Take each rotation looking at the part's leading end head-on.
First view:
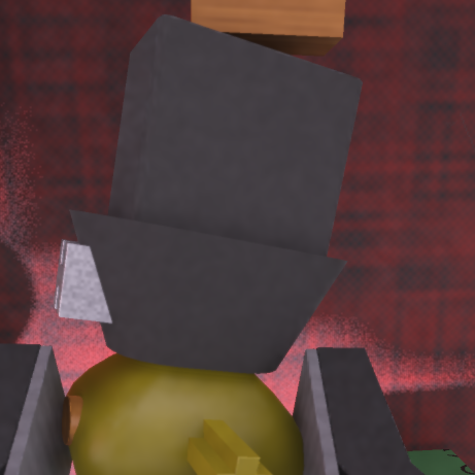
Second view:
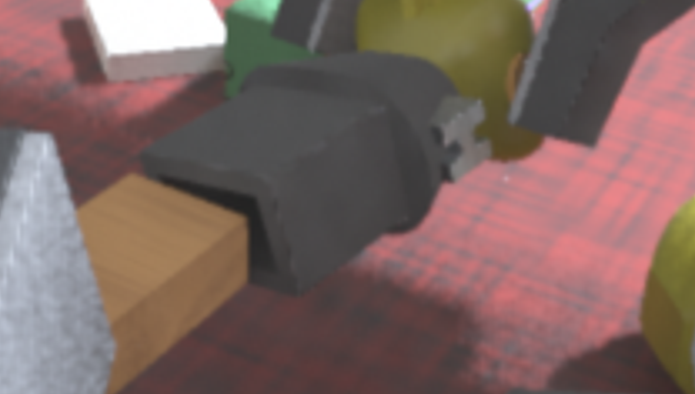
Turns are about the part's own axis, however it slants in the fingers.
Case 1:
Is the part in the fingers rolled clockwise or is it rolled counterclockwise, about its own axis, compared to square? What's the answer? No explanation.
counterclockwise
